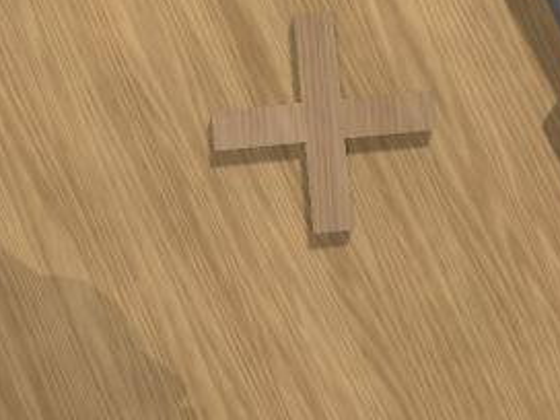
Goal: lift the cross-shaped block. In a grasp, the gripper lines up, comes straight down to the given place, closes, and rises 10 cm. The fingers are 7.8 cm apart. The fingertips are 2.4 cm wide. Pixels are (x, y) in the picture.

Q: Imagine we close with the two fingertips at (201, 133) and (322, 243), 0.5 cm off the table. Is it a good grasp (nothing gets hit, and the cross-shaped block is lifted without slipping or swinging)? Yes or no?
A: No
